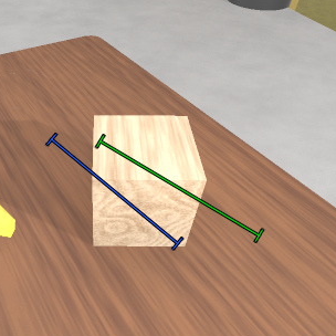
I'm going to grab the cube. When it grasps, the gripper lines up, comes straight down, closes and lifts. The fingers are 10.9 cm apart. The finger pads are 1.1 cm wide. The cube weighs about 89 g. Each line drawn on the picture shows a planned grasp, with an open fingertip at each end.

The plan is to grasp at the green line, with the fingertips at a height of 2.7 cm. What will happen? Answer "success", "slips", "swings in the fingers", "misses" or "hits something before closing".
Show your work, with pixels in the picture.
Open fingertips: (100, 141) and (258, 235)
Way in: clear.
The fingers overlap it by 2.6 cm from their tips.
They meet a corner or a slope.
That's too steep for friction to hold.
Answer: slips
